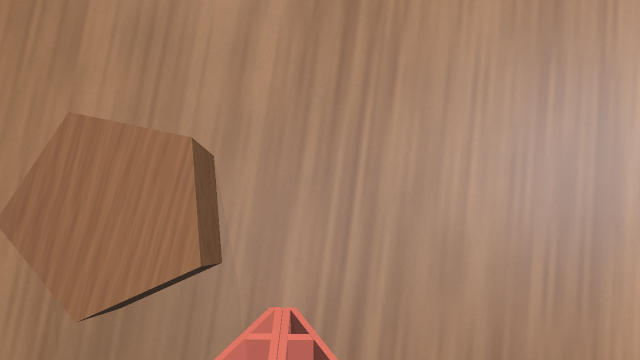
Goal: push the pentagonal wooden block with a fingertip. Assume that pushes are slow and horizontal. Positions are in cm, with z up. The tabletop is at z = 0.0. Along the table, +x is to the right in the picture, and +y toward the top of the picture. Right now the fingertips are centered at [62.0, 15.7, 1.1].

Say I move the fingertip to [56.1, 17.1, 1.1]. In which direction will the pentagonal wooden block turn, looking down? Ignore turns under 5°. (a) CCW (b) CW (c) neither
b
